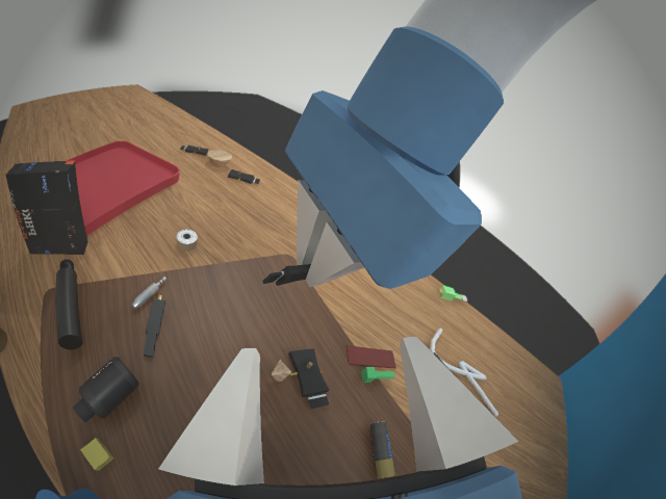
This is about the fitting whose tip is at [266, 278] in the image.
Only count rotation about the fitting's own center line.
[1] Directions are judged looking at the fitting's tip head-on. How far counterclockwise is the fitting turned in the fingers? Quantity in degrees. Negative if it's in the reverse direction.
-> -15
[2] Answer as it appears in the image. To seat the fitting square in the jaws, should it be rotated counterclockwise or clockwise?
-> counterclockwise
